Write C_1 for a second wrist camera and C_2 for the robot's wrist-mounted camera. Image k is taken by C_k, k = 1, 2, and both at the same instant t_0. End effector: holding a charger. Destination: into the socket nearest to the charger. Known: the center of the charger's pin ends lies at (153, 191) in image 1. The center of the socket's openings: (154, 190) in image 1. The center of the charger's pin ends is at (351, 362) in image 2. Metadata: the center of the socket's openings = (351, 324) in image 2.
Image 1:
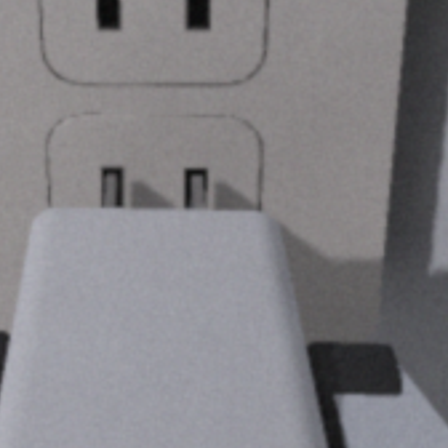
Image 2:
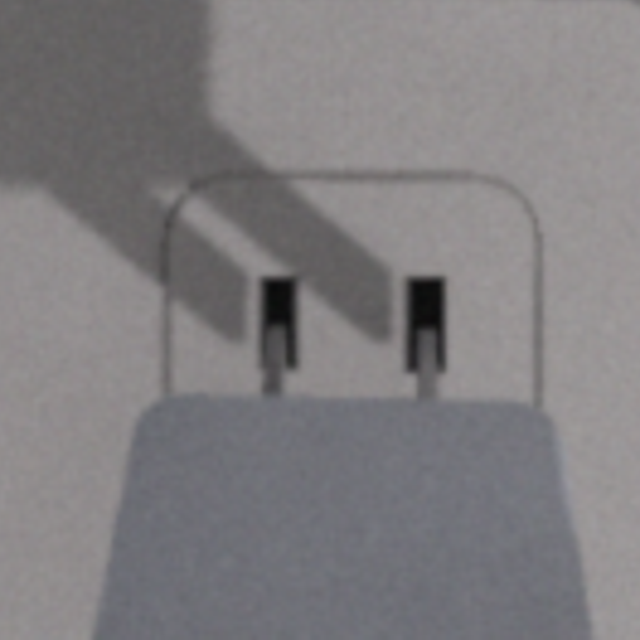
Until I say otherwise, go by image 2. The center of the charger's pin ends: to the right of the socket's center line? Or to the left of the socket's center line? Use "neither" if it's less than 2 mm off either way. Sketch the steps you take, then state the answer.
Tip at (351, 362), socket at (351, 324)
Gap along the axis ≈ 2.6 mm
Pushed straight in, it lands at (351, 342)
Its miss has a component of 0.1 px right
Scale that way ≈ 11.56 px/mm
Offset = 0.1 / 11.56 = 0.0 mm
Answer: neither
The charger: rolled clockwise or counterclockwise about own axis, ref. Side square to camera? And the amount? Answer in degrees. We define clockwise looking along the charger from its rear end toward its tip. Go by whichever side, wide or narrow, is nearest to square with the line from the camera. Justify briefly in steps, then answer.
Across its tip, its midline runs from (268, 360) to (435, 364)
Square to the camera, that would run from (268, 359) to (435, 365)
So it's rolled about 1° counterclockwise
Answer: Counterclockwise, 1°
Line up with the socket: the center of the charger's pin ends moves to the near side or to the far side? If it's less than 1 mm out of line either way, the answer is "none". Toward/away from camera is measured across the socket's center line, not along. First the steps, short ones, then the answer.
Image 2: tip at (351, 362), socket at (351, 324)
Image 1: tip at (153, 191), socket at (154, 190)
Let g be the gap along the axis, d the offset away from image 2's camera, and s the offset to the right in image 2
s ≈ 0.0 mm
In image 2 it looks 2.7 mm out along the axis: 0.54 g + 0.84 d = 2.7
In image 1 it looks 0.1 mm out along the axis: 0.53 g - 0.85 d + 0.01 s = 0.1
Solving: g = 2.6 mm, d = 1.5 mm
Answer: Near side
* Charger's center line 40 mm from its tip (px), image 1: (156, 390)
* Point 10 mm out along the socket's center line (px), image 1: (153, 228)
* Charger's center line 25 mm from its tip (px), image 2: (346, 592)
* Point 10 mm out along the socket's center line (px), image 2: (351, 403)
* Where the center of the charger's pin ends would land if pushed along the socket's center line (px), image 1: (154, 182)
